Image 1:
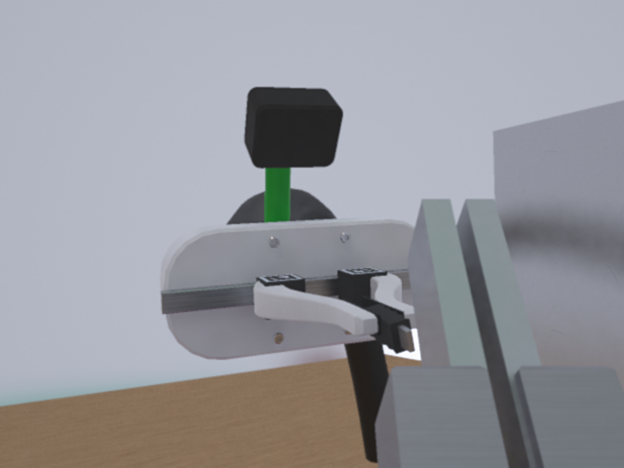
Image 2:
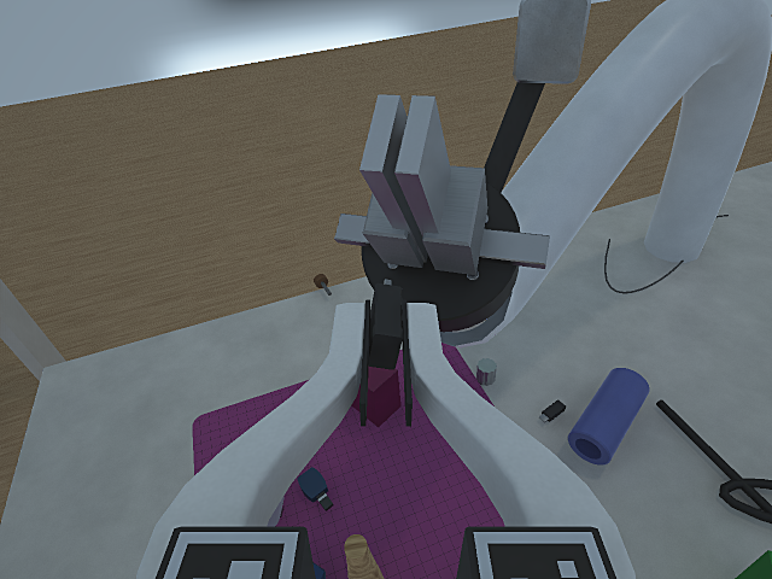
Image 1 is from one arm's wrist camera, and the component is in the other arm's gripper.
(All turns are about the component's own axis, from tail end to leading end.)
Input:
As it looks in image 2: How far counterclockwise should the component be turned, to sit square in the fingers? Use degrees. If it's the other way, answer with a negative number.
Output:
+10
